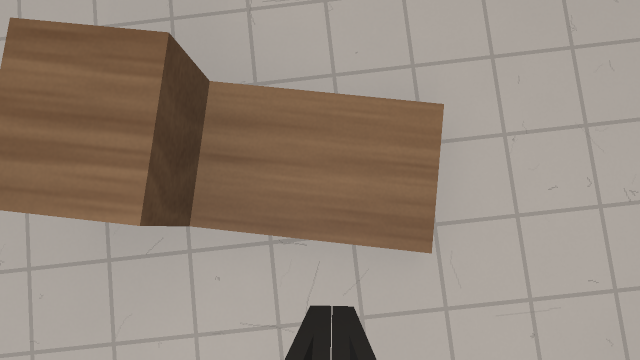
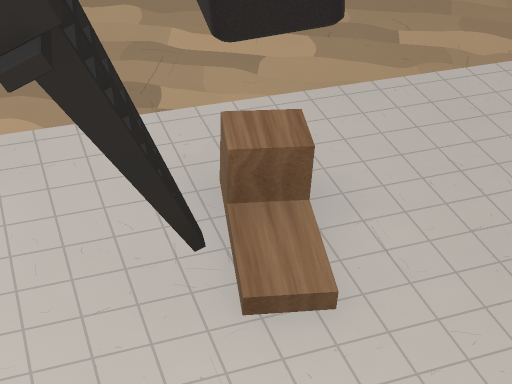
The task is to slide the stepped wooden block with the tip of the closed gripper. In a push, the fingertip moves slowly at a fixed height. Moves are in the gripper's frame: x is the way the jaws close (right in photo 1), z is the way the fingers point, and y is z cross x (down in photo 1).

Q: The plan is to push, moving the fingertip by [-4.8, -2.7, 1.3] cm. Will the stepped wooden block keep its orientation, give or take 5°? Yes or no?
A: No
